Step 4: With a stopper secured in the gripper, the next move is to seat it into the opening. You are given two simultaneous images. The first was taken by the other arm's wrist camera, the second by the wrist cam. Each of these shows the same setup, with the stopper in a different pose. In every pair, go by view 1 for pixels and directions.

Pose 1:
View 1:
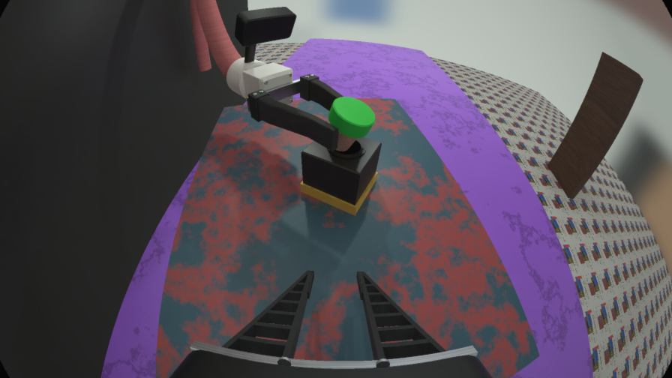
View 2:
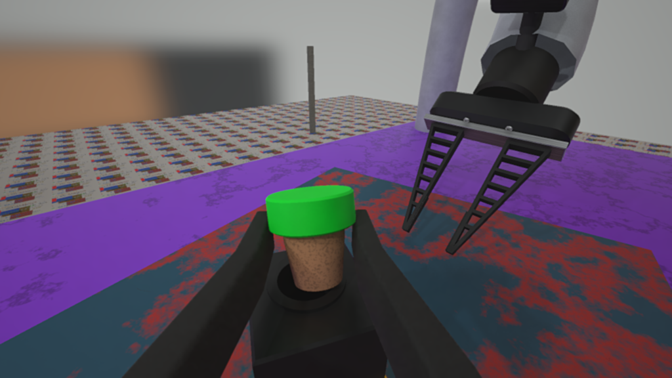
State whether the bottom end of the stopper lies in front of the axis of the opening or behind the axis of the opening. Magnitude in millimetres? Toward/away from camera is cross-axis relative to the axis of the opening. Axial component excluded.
1.3 mm in front
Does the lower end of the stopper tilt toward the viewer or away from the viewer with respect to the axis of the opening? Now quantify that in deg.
8° away
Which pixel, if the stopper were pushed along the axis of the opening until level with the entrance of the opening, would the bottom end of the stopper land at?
[338, 145]
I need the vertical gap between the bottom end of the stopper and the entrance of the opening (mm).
3.8

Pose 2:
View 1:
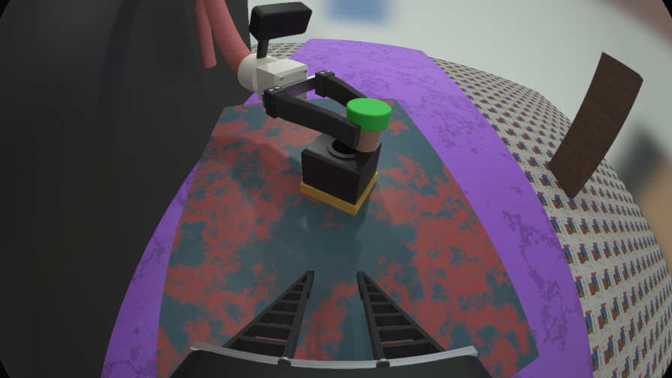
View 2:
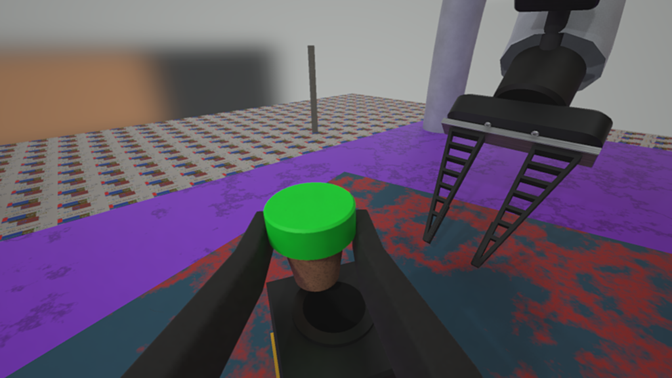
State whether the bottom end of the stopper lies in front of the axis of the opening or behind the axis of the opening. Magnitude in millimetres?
2.9 mm in front
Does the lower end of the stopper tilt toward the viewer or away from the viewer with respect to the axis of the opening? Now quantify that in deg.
3° toward
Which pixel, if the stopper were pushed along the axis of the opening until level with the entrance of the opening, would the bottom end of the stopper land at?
[363, 149]
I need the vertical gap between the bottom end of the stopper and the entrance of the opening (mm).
4.5

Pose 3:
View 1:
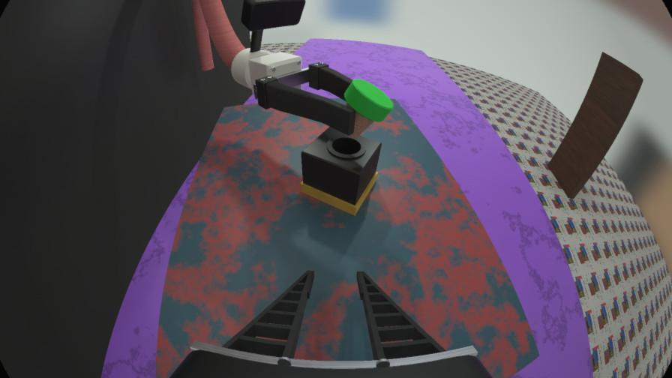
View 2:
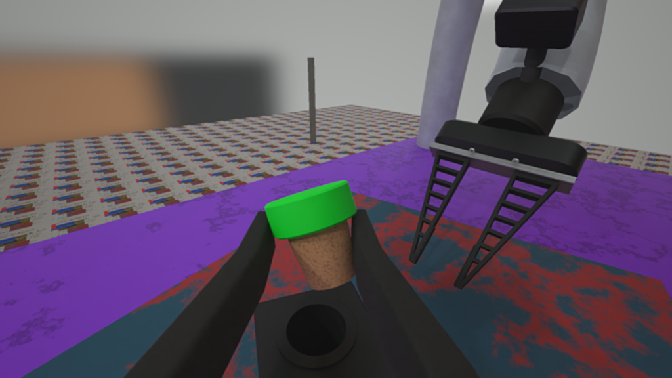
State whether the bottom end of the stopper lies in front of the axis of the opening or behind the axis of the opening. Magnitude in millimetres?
10.3 mm in front
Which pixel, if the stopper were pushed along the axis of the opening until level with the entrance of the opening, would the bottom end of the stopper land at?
[345, 151]
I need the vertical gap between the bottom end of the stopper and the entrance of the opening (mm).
25.3

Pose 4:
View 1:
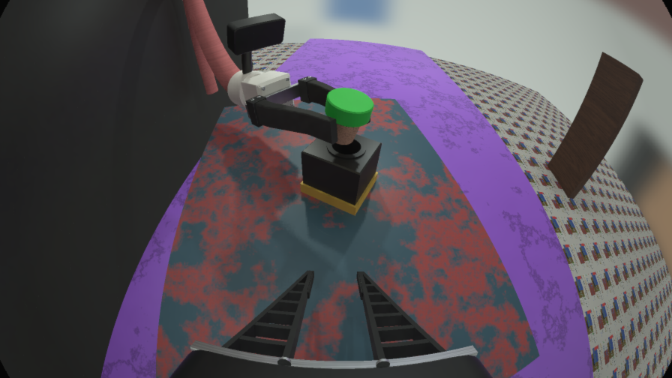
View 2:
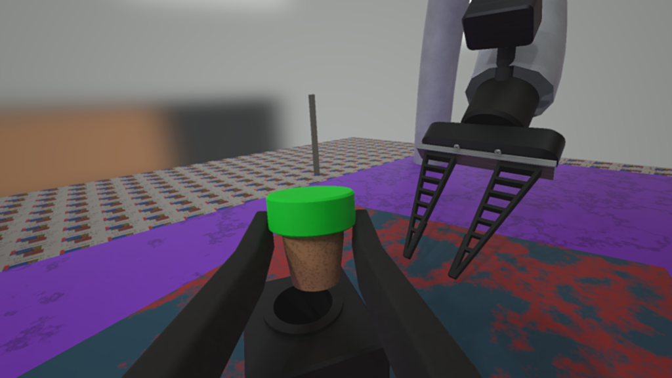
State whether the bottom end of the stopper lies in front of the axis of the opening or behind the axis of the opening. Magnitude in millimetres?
4.9 mm in front
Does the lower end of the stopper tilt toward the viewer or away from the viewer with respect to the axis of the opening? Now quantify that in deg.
6° away
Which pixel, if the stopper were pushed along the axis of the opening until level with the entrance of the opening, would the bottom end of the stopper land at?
[340, 148]
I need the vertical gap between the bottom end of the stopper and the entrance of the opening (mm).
13.3

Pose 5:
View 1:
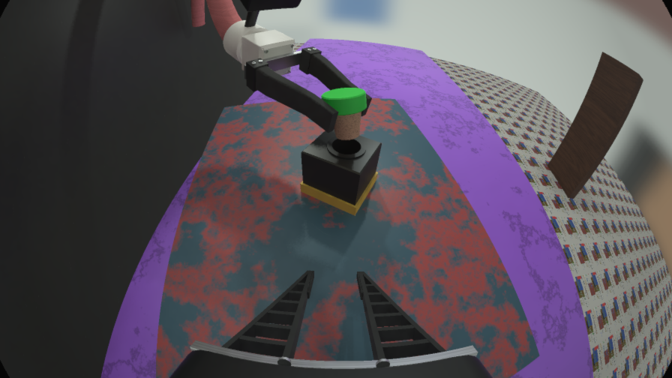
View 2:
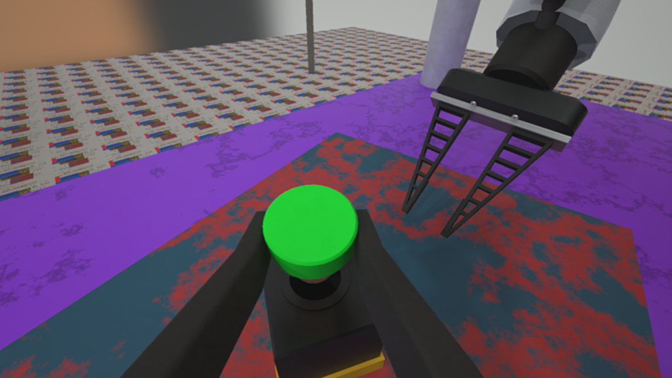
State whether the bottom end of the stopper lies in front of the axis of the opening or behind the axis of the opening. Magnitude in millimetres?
0.2 mm behind
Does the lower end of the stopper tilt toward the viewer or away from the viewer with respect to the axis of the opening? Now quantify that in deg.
8° toward
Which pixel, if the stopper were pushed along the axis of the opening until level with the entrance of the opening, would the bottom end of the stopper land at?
[346, 145]
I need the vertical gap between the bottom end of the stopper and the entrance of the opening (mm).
12.6

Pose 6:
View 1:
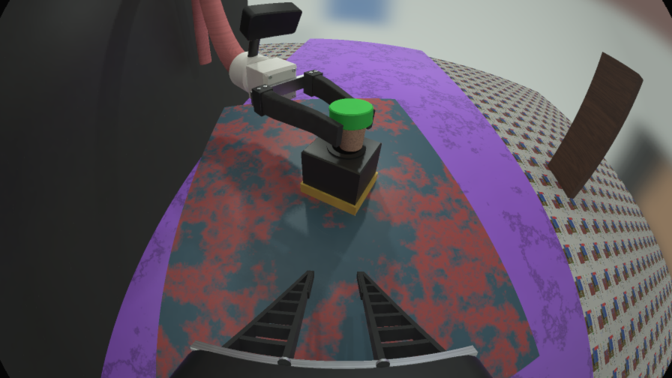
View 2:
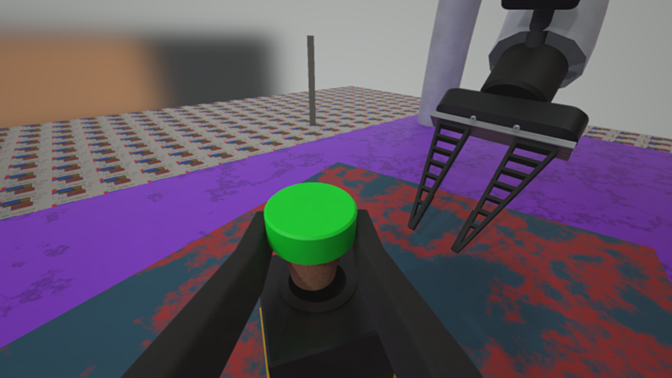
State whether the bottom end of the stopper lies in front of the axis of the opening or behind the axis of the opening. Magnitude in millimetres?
0.5 mm in front
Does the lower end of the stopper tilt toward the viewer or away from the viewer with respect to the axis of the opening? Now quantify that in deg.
3° toward
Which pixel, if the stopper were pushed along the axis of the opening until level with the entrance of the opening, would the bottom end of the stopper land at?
[350, 146]
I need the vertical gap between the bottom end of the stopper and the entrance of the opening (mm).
1.3
